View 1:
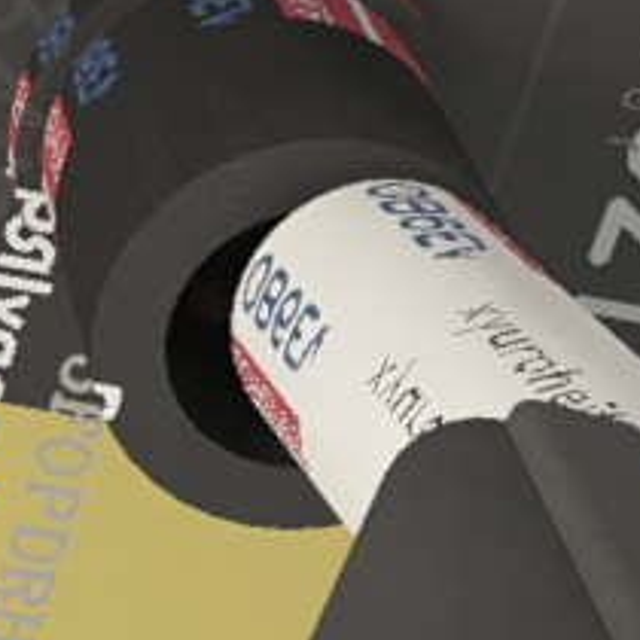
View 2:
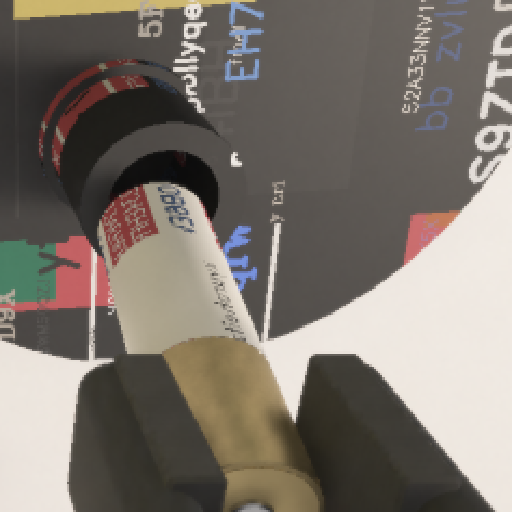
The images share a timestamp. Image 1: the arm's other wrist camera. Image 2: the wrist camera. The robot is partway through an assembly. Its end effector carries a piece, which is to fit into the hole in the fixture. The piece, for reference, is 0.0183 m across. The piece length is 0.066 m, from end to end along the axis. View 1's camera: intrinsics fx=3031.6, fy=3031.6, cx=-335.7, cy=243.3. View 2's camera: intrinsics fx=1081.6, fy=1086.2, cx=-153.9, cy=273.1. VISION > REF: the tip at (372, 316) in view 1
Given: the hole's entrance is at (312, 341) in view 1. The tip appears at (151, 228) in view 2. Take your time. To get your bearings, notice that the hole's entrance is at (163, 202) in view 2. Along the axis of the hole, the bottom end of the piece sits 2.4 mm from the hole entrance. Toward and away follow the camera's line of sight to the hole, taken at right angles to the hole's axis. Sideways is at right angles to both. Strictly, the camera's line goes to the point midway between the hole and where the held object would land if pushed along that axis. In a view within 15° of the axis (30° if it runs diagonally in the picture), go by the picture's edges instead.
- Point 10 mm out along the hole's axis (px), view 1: (343, 418)
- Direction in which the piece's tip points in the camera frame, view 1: [-0.09, -0.32, 0.94]
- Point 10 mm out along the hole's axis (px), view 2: (179, 226)
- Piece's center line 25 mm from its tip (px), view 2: (181, 317)
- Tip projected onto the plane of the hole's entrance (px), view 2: (148, 222)
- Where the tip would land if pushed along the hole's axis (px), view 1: (365, 298)

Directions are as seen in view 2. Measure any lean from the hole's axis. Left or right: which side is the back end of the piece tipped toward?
Left

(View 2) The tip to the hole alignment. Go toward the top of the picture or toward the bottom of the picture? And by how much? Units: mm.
Up, 3.8 mm

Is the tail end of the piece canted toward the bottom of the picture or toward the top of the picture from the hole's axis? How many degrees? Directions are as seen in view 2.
Down, 9°

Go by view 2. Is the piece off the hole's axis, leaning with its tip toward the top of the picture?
Yes

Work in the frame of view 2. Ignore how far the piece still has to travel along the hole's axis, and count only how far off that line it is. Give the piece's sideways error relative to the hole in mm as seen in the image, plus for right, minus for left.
-2.1 mm

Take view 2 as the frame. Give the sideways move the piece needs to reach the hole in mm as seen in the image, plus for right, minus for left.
+2.1 mm

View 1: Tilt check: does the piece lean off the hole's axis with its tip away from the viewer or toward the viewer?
Away

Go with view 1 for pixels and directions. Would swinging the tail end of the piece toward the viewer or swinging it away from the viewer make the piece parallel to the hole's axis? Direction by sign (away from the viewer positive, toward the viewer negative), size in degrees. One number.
5

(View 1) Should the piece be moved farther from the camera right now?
Yes
